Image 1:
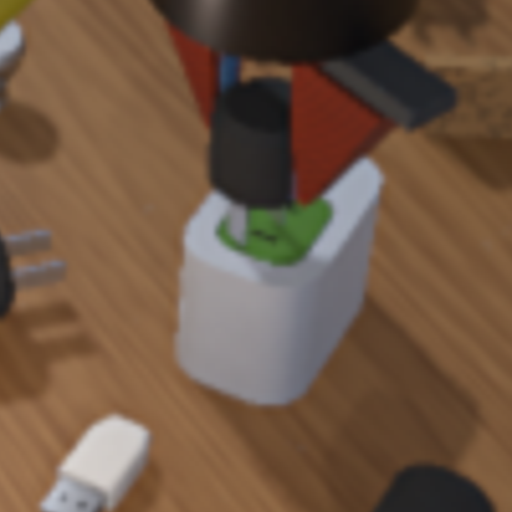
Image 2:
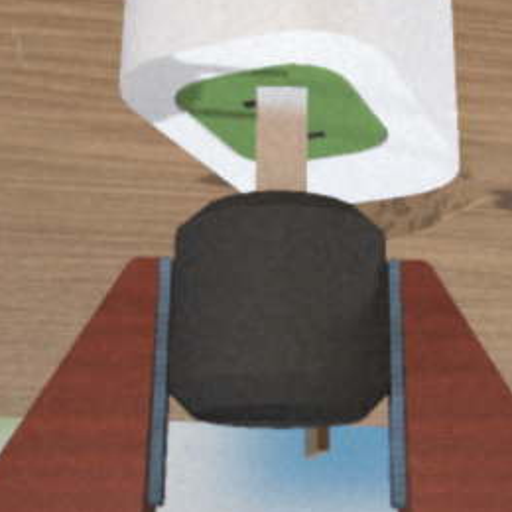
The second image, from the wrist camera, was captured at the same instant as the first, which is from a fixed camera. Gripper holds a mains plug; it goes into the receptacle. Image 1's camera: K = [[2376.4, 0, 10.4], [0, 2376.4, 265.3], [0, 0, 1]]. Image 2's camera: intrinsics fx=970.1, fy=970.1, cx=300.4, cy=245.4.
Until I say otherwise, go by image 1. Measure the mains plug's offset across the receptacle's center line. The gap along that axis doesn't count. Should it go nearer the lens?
No

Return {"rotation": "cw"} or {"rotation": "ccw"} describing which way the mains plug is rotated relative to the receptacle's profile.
{"rotation": "cw"}

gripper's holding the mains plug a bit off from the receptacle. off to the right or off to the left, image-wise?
to the left

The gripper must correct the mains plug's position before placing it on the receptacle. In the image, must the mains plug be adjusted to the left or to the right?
To the right

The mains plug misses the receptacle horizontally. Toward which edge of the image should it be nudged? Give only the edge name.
right
